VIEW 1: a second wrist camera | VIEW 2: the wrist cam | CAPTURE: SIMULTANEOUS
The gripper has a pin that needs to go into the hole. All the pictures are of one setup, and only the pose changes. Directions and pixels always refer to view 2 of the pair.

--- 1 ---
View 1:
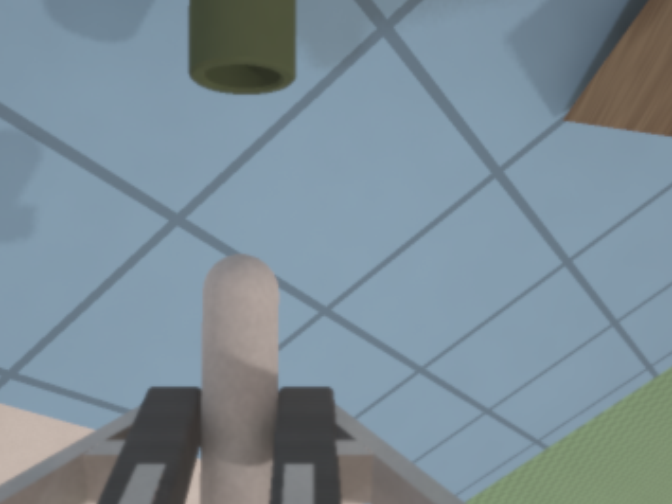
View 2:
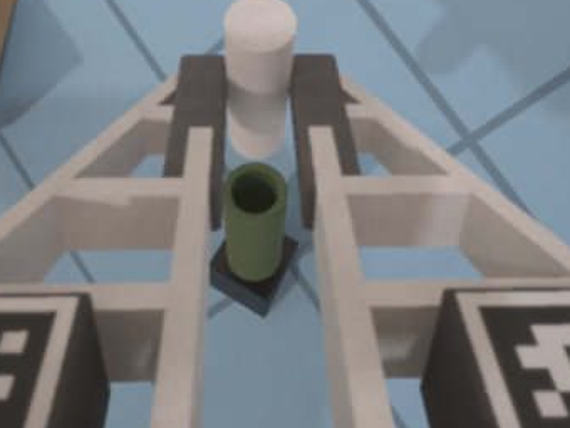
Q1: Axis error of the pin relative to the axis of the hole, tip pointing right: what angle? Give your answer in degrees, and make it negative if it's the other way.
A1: 0
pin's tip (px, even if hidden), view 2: x=256, y=144

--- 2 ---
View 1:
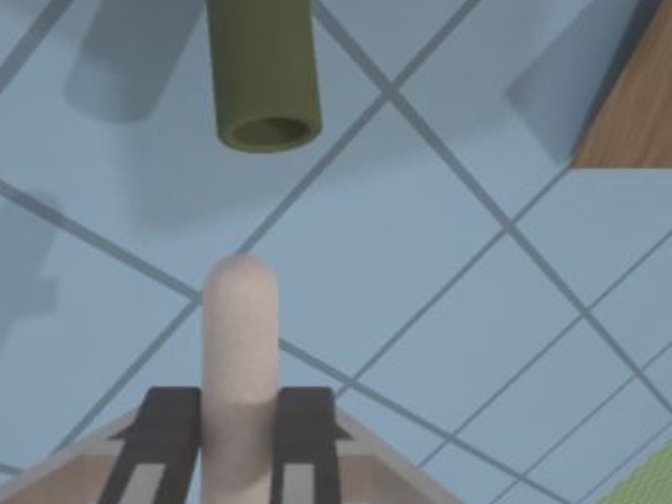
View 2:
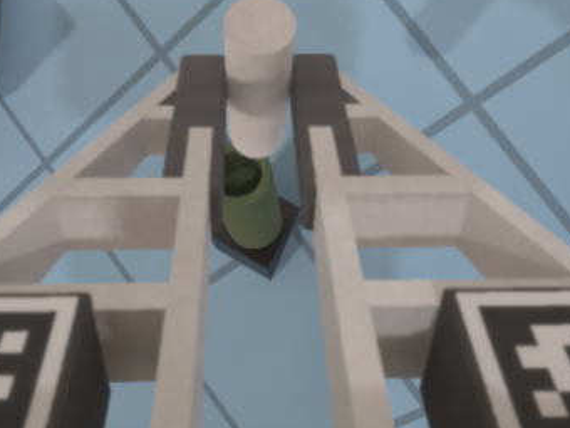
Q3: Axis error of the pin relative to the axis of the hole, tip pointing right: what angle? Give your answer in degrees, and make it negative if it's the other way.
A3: -6
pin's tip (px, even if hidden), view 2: x=256, y=142

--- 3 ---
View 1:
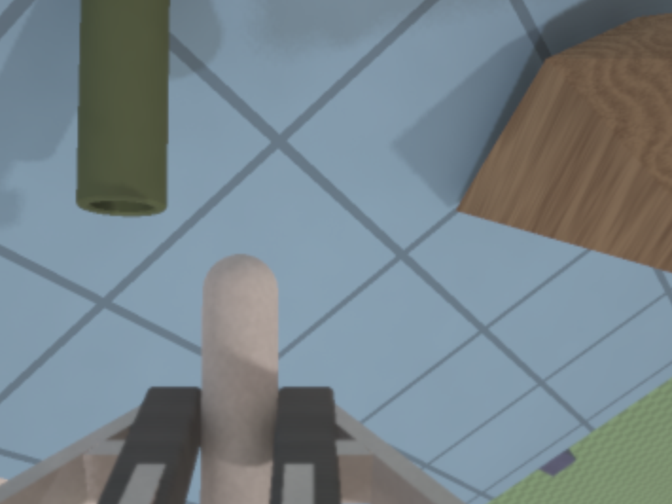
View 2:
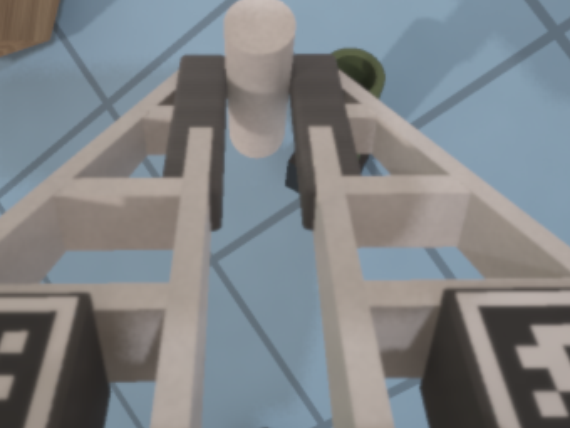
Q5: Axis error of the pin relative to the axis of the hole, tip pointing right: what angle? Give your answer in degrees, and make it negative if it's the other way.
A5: 0
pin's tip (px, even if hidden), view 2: x=256, y=142

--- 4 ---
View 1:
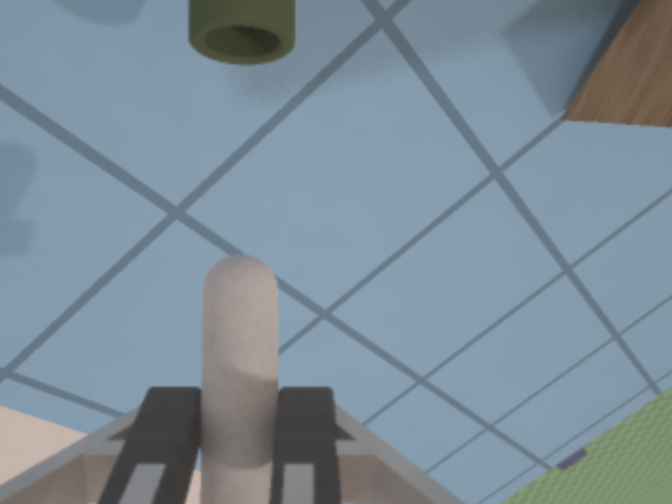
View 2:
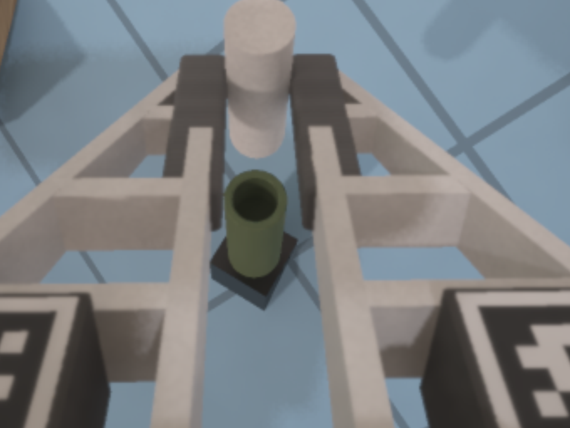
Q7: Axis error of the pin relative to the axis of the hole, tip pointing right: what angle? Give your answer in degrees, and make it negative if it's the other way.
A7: 0
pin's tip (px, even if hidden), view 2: x=256, y=142

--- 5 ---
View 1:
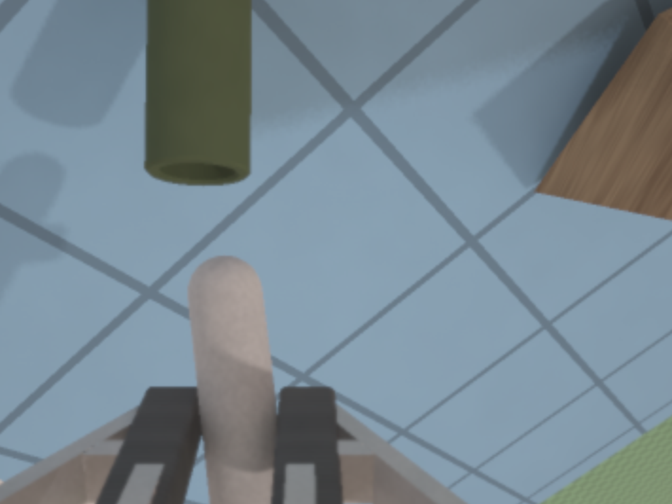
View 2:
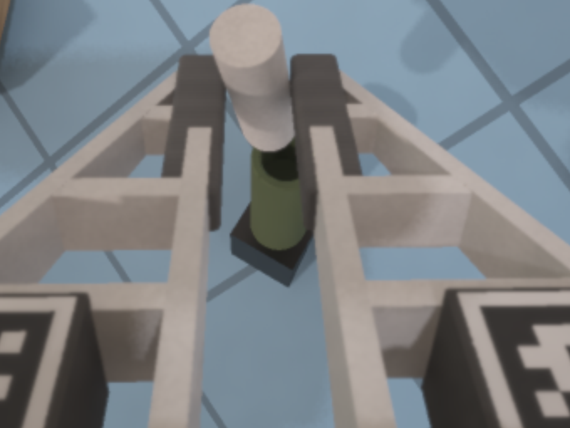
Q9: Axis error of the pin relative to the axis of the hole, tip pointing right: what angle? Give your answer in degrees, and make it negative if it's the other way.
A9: +7
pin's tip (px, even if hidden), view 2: x=271, y=133

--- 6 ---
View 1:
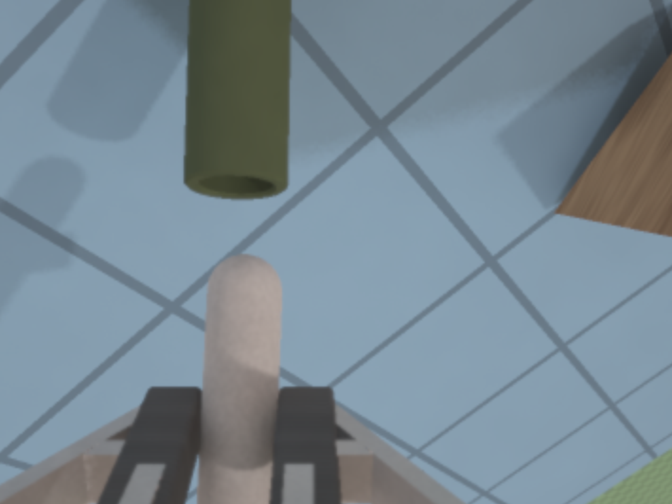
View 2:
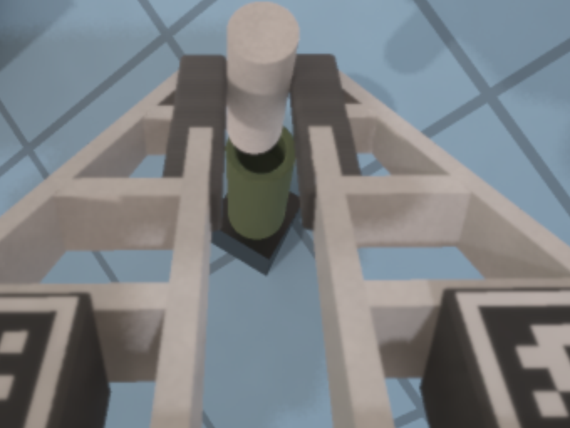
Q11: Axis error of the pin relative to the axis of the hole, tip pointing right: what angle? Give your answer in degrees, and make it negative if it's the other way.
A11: -1
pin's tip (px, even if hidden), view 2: x=253, y=136
